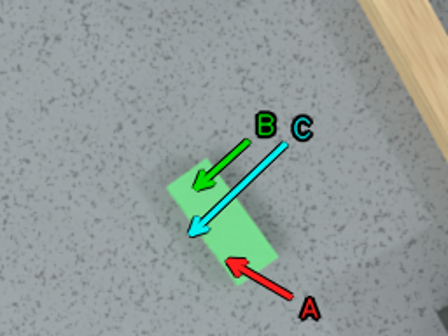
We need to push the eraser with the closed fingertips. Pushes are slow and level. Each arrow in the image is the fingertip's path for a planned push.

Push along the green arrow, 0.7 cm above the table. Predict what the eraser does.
It slides, and turns counterclockwise by about 35° (seen from above).
